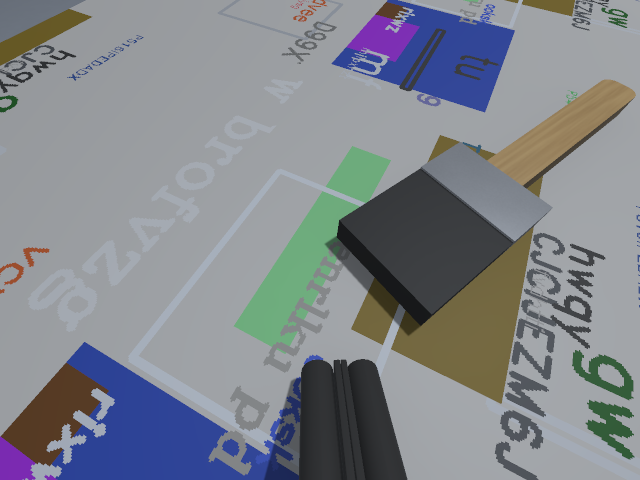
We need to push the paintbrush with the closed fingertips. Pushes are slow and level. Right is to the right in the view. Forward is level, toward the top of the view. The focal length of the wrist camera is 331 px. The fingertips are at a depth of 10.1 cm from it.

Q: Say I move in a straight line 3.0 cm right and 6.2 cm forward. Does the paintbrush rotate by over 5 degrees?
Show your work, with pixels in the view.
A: The push goes from (339, 376) to (408, 213).
In the view, it goes mostly up.
The center of mass is at (497, 182).
The push's line passes left of the center of mass.
Pushing up, left of the center of mass, turns it clockwise.
Answer: Yes
